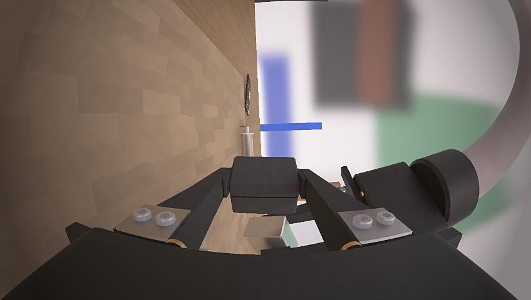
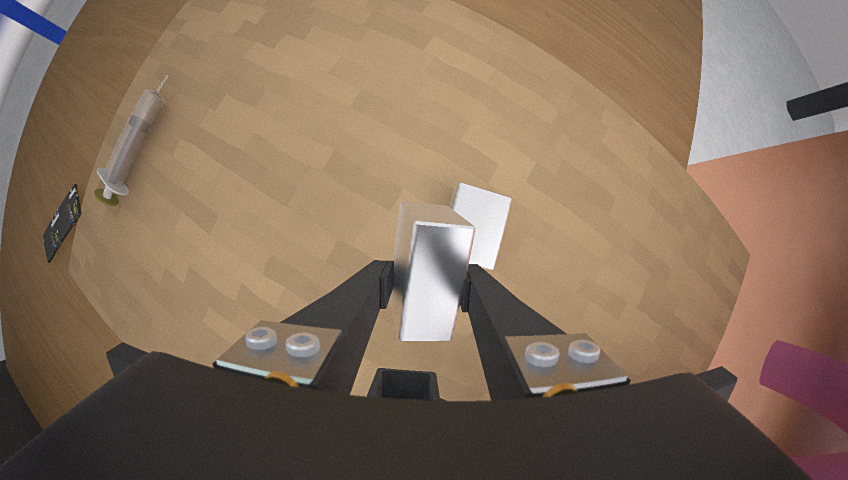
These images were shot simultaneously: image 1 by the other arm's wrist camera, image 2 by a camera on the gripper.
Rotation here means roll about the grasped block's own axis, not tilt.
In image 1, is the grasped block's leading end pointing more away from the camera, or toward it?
toward

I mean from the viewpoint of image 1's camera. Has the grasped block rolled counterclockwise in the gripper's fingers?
no

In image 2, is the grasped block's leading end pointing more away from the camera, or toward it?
away

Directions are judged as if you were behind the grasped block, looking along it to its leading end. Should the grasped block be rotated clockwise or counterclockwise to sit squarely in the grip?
clockwise
